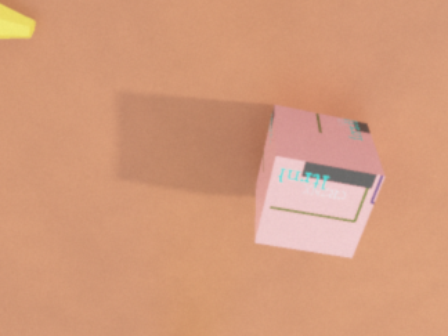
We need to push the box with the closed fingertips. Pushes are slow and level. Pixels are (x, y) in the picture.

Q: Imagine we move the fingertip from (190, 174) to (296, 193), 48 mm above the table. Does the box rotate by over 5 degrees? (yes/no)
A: no
